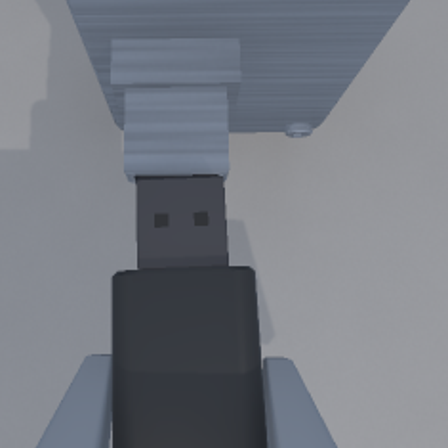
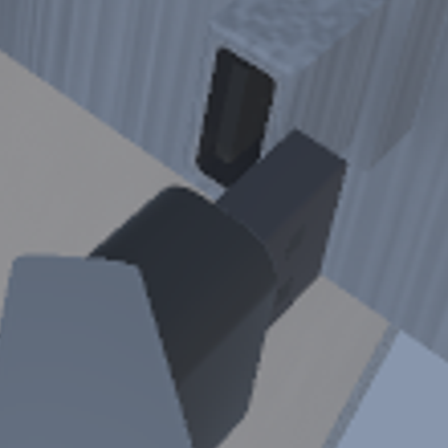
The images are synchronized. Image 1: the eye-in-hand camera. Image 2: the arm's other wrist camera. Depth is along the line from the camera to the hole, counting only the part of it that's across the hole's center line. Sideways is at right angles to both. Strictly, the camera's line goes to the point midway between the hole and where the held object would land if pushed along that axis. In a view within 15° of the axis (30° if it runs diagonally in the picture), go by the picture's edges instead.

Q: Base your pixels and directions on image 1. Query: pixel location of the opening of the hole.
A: (176, 177)
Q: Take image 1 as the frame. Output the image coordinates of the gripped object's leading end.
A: (179, 180)
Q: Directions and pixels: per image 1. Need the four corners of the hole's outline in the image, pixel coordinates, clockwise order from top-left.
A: (133, 174), (220, 174), (218, 180), (135, 181)
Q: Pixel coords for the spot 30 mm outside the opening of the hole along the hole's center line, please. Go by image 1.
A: (178, 396)
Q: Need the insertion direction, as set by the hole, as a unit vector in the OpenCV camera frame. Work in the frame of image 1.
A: [-0.01, -0.95, 0.32]
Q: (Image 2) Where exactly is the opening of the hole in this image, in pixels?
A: (234, 125)
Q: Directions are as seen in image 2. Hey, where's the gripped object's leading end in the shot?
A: (308, 202)
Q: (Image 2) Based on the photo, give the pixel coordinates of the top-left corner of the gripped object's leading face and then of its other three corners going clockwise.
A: (295, 125), (350, 160), (320, 276), (269, 240)
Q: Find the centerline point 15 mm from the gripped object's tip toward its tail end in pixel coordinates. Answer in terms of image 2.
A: (179, 329)
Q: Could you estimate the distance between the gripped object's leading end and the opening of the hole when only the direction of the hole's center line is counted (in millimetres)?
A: 1.8 mm
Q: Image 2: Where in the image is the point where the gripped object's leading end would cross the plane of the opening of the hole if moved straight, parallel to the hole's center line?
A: (321, 189)
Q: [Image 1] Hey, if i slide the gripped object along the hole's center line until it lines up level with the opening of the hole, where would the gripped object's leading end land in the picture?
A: (179, 167)
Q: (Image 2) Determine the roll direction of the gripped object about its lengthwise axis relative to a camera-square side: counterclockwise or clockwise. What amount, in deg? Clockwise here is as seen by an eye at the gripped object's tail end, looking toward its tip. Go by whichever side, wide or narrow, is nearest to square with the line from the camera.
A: counterclockwise, 21°
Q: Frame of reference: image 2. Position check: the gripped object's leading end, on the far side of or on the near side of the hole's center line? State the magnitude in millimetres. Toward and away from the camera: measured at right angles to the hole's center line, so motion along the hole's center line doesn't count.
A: near side, 2.7 mm
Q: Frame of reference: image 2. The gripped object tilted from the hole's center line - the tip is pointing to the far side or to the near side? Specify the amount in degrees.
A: near side, 2°
